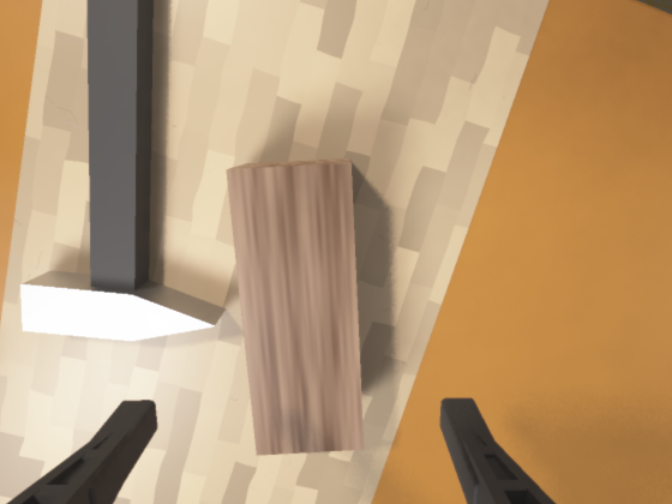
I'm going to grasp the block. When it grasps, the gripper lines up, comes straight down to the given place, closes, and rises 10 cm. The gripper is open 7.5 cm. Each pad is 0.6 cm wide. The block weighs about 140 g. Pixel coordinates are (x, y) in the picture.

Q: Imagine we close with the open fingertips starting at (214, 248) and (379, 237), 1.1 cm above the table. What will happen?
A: It's held firmly, and lifts cleanly.
